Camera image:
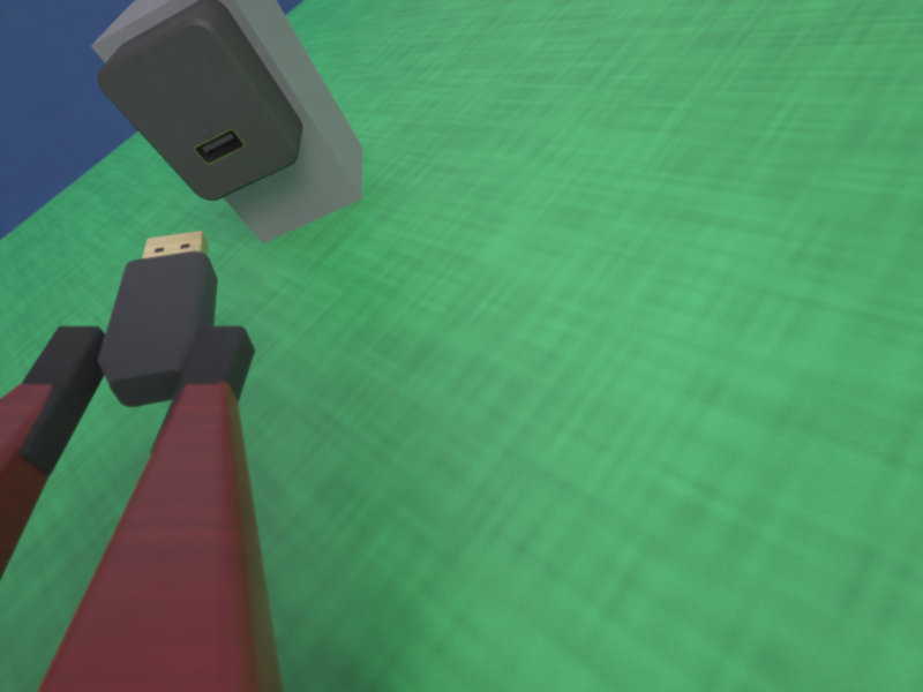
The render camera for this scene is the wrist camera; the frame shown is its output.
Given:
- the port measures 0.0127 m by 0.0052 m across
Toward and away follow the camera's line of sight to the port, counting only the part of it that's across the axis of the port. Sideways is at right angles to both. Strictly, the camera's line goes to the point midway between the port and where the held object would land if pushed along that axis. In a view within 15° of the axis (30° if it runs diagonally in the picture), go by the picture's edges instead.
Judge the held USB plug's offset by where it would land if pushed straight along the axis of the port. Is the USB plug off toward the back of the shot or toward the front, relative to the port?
Toward the back
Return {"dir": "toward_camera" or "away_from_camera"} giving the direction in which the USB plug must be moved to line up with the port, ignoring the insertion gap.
{"dir": "toward_camera"}
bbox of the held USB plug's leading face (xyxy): [146, 230, 209, 254]
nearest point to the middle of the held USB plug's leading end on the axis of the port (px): [185, 238]
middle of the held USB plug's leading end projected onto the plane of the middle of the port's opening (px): [214, 150]
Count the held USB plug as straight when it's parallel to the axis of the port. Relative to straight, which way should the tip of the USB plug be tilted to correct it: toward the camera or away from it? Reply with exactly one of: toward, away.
toward
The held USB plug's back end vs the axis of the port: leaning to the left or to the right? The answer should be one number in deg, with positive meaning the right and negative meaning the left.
+5
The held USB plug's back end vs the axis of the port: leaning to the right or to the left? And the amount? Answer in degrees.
right, 5°
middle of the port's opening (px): [219, 147]
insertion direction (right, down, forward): [-0.12, -0.73, 0.67]
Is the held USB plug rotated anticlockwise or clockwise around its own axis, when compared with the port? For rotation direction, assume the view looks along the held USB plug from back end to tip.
clockwise
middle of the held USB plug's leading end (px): [178, 242]
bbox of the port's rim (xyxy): [194, 129, 244, 164]
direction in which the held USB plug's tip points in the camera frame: [-0.26, -0.68, 0.69]
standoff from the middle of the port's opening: 43 mm
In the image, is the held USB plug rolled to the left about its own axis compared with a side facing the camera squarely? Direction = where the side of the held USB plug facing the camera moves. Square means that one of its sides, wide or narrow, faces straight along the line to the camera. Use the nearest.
yes
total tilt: 8°
